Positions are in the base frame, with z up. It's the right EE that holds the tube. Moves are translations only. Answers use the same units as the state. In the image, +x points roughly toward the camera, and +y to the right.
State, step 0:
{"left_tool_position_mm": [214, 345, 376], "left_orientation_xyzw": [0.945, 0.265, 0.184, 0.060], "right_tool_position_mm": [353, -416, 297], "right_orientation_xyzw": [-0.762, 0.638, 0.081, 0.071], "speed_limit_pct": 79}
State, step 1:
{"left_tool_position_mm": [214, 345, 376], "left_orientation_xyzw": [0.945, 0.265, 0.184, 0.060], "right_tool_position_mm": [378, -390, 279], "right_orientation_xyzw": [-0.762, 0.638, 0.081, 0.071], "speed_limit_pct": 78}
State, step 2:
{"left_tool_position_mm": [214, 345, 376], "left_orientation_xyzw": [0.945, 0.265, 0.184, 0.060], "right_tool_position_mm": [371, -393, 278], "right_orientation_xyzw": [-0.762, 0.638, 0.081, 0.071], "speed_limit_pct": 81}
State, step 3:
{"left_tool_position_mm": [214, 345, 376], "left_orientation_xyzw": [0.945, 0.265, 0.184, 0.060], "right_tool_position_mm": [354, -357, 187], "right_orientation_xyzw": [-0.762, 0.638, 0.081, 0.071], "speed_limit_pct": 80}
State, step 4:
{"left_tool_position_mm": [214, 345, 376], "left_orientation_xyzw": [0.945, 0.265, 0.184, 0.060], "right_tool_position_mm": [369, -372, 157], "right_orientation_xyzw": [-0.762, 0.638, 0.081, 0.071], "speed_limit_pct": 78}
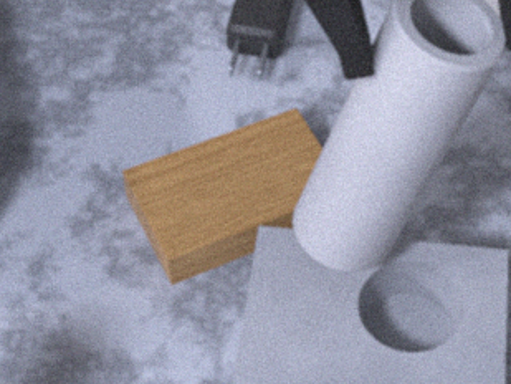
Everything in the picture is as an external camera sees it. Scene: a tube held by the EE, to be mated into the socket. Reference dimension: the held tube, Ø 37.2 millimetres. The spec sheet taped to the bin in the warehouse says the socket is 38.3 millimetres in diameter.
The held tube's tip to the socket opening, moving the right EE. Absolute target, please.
[389, -345, 141]
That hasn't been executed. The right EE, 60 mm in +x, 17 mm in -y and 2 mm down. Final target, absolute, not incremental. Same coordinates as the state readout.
[429, -389, 155]
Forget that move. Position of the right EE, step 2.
[371, -393, 278]
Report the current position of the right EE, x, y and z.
[369, -372, 157]
